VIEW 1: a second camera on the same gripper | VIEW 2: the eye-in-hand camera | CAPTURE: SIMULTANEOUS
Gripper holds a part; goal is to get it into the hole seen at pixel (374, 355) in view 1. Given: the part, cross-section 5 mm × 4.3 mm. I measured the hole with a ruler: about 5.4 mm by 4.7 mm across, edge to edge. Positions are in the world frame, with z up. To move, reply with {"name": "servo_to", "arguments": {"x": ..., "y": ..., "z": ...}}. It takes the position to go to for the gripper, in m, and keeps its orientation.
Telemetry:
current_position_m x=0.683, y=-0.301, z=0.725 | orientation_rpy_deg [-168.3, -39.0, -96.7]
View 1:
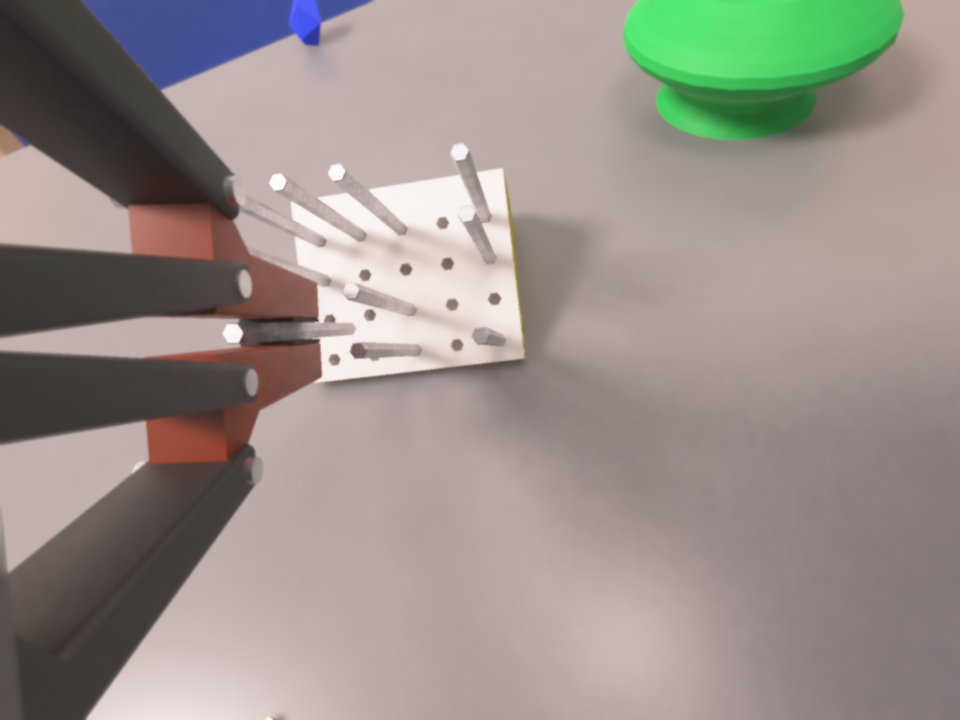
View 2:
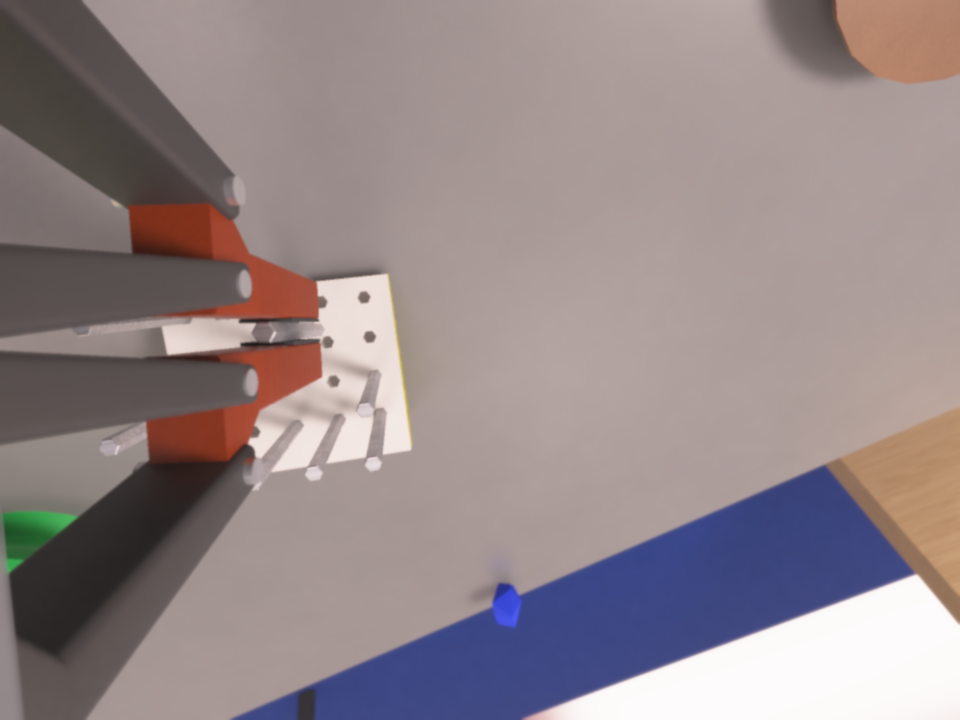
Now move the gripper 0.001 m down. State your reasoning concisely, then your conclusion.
Now at x=0.683, y=-0.301, z=0.725
Move by x=0.000, y=0.000, z=-0.001
x: 0.683 + 0.000 = 0.683
y: -0.301 + 0.000 = -0.301
z: 0.725 - 0.001 = 0.724
So: {"name": "servo_to", "arguments": {"x": 0.683, "y": -0.301, "z": 0.724}}
